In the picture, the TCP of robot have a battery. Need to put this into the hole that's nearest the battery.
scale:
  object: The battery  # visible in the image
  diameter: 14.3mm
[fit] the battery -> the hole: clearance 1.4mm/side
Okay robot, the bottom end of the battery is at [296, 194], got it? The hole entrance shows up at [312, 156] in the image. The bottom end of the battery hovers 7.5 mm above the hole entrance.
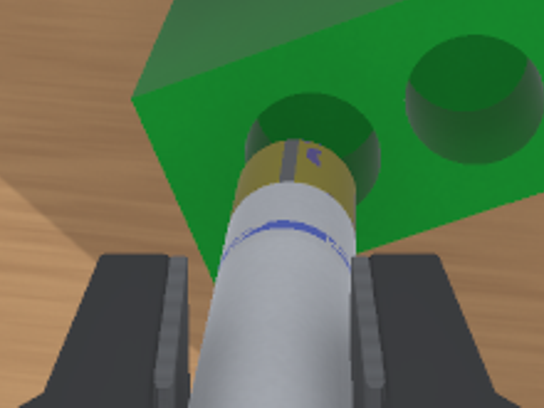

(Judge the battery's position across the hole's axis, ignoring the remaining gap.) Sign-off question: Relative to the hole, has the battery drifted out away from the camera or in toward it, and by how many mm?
Out away from the camera, 1.2 mm

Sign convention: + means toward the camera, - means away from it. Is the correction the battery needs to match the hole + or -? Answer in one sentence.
The correction is +.

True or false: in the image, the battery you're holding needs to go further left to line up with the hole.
False

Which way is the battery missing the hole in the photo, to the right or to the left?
It's missing it to the left.
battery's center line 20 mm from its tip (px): [285, 288]
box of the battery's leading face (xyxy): [237, 138, 356, 249]
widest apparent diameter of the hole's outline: 136 px
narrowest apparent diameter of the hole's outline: 125 px
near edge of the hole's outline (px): [318, 93]
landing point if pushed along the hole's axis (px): [299, 164]
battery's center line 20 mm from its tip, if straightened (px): [287, 292]
